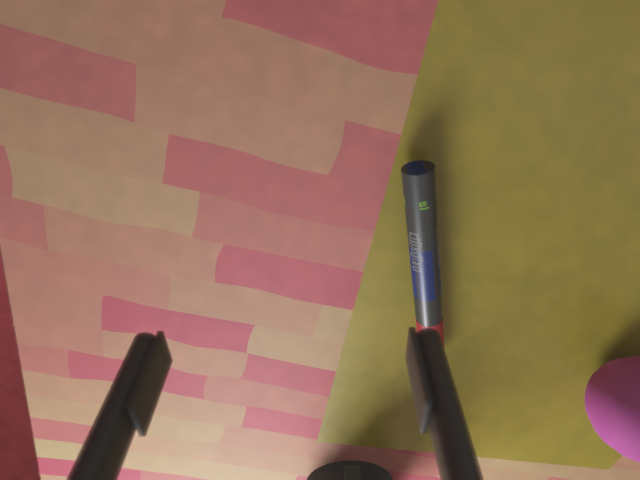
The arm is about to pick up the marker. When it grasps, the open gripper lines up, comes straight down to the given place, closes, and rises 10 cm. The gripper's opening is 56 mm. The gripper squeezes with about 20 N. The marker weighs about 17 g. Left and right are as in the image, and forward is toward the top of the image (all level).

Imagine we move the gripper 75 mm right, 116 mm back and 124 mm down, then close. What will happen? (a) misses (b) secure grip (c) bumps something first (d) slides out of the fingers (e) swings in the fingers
b

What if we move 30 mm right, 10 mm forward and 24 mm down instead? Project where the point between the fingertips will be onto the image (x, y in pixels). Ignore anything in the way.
(404, 249)
